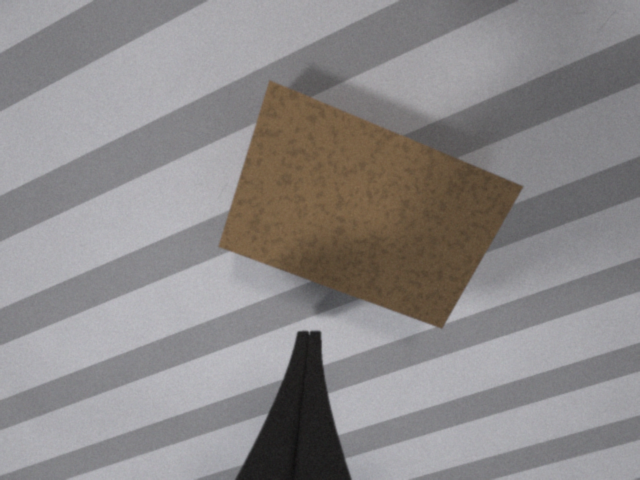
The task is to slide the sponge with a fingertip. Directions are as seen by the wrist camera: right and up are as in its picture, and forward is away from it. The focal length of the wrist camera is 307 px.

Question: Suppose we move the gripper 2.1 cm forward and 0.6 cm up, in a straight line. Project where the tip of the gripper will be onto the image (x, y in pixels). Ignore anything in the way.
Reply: [311, 311]

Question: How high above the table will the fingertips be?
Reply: -0.8 cm

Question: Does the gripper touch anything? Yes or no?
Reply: Yes
